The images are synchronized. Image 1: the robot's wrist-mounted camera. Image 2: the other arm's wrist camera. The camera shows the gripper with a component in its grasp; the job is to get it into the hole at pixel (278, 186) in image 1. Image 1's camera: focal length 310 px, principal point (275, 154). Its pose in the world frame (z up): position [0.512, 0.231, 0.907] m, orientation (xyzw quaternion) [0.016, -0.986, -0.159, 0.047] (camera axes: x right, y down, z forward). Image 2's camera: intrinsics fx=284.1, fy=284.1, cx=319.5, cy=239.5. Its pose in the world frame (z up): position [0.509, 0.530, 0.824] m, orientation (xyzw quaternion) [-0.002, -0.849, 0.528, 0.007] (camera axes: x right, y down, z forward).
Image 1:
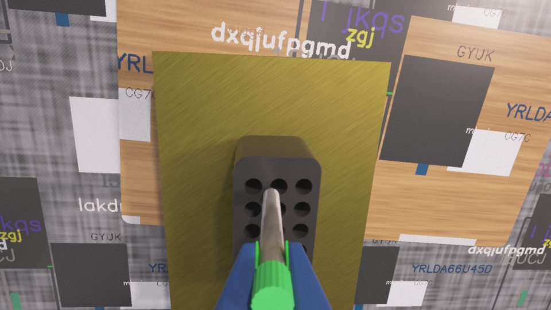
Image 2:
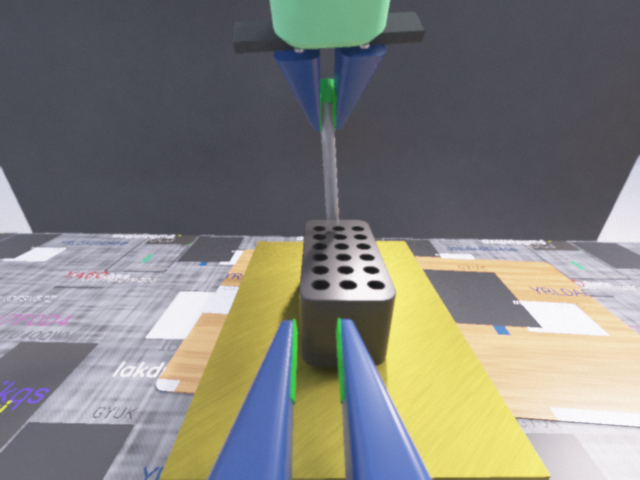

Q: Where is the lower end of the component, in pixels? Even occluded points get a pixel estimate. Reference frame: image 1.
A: (271, 195)

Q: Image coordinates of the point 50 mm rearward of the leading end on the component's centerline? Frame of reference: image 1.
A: (271, 227)

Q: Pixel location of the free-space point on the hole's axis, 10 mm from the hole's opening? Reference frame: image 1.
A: (280, 193)

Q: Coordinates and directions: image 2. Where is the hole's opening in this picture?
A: (338, 228)

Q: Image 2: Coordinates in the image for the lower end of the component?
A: (333, 224)

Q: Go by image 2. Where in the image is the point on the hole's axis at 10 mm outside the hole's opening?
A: (339, 217)

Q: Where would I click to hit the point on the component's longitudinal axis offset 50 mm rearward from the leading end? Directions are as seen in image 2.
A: (329, 161)

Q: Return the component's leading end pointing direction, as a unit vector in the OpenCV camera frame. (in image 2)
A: [0.07, 0.95, 0.31]

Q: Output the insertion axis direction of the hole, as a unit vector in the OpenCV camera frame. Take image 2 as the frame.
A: [-0.01, 0.90, 0.44]

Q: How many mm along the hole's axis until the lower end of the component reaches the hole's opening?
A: 5.0 mm

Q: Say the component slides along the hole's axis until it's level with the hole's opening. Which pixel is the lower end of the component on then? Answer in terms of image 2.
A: (332, 230)

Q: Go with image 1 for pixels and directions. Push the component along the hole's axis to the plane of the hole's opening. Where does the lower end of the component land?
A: (270, 192)

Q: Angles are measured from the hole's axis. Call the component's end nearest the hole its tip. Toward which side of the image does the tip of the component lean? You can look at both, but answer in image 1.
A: Right

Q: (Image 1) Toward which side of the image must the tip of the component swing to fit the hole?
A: Left

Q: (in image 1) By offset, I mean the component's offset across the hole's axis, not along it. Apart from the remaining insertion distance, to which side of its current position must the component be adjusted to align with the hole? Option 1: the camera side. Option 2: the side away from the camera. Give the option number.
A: 1

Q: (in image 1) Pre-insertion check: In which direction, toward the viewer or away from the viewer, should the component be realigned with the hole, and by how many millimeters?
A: Toward the viewer, 2.5 mm

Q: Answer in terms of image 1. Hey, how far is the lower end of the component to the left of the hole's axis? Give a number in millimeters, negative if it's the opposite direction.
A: 5.8

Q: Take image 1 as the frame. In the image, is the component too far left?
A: Yes

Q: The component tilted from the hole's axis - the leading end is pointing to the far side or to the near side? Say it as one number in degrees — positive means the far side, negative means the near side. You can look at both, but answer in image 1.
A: 9

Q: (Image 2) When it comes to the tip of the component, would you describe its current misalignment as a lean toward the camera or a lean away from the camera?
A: Toward

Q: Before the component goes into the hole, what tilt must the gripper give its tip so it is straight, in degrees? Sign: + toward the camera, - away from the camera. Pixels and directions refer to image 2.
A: -8°
